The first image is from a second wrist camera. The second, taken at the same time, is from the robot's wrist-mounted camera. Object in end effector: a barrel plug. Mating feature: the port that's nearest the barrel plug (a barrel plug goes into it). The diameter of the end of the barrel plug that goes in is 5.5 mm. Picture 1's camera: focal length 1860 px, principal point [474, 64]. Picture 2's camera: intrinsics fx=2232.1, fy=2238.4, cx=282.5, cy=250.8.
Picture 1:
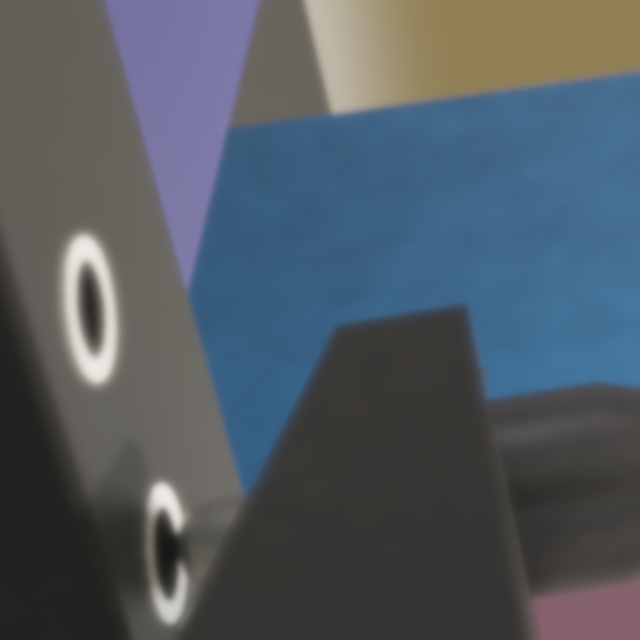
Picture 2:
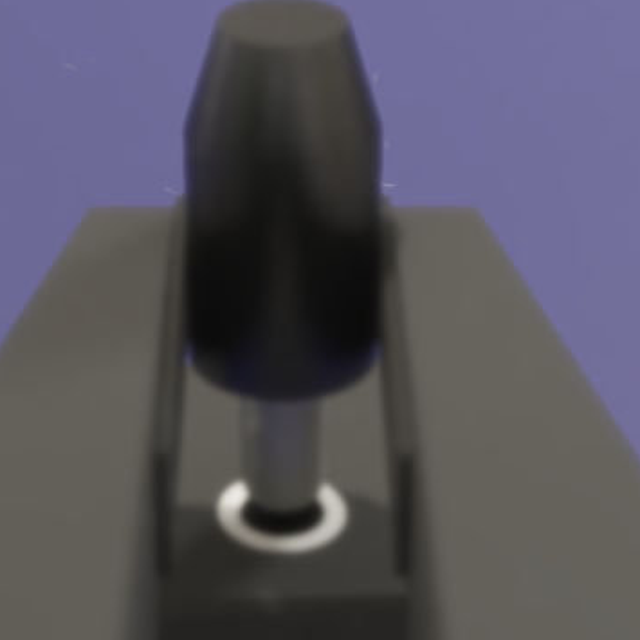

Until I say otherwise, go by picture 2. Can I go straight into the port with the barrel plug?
Yes. It's lined up and straight, so guide it straight in.
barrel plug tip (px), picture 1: [186, 549]
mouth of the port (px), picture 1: [166, 553]
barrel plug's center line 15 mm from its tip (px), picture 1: [423, 511]
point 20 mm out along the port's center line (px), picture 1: [484, 515]
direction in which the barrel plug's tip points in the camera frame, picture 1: [-0.98, 0.17, 0.07]
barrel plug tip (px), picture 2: [283, 494]
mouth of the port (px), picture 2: [282, 512]
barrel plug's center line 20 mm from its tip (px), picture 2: [283, 227]
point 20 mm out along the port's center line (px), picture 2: [290, 251]
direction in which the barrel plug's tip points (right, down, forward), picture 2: [0.00, 0.88, 0.47]
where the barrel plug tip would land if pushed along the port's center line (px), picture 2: [282, 510]
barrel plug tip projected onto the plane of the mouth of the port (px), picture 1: [166, 551]

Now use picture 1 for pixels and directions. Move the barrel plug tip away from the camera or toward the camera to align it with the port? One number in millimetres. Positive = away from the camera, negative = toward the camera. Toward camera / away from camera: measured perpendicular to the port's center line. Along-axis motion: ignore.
-0.2

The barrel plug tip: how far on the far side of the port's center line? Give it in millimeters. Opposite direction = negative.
+0.2
